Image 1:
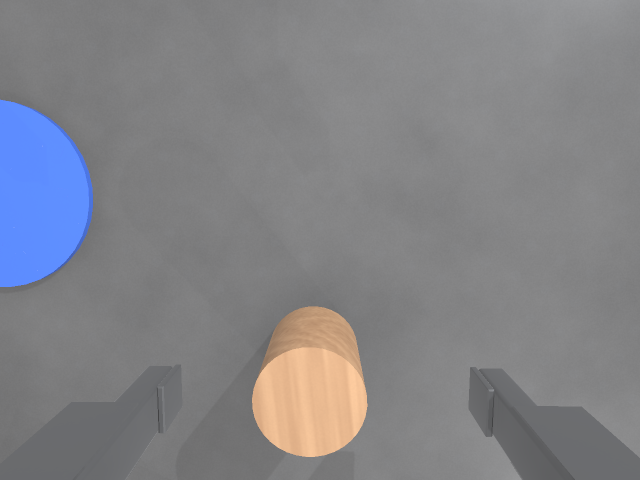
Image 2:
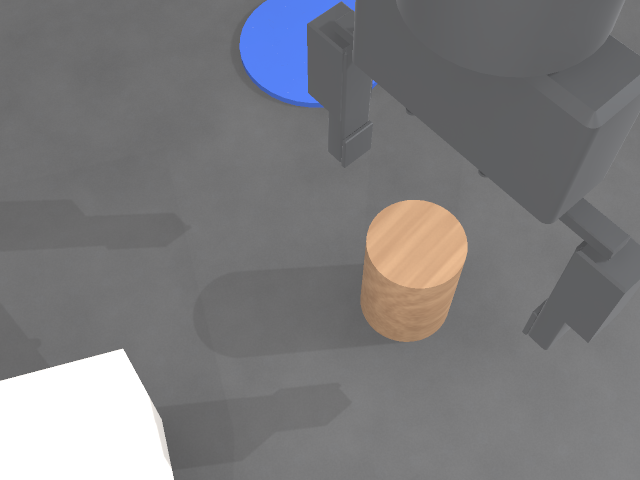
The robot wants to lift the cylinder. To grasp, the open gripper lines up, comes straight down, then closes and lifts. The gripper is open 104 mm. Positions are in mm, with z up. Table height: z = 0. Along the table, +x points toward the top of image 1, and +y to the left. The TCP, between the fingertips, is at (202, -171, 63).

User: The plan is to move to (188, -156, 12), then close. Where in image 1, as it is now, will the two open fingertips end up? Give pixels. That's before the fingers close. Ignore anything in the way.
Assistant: (182, 368) and (402, 370)

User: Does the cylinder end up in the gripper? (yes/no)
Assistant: yes
